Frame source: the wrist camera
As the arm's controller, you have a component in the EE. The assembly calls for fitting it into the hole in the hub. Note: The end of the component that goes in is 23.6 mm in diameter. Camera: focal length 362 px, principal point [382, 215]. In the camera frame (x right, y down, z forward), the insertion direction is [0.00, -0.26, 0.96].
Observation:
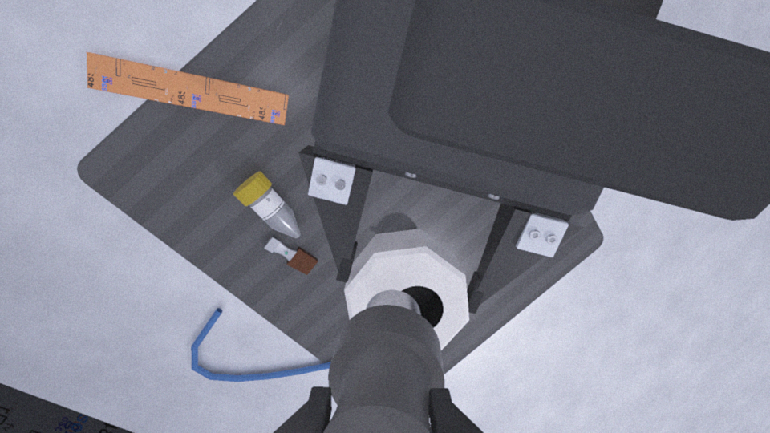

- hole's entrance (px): [417, 310]
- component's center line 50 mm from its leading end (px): [383, 401]
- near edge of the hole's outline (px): [414, 286]
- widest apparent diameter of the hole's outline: 53 px
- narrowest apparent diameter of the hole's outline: 47 px
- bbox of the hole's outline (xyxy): [390, 286, 443, 333]
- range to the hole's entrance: 17.5 cm
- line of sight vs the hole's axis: 30 degrees
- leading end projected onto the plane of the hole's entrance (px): [392, 299]
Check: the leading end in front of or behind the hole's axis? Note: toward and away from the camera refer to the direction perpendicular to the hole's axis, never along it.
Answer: in front
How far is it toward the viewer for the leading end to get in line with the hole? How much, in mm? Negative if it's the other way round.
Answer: -6.9
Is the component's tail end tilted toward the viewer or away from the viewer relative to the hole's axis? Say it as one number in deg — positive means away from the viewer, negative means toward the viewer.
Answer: -1
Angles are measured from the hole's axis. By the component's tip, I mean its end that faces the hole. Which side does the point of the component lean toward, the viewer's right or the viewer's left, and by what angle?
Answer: The viewer's right, 4°
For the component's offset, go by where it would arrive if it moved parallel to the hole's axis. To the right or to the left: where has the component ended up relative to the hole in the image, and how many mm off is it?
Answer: To the left, 10.9 mm
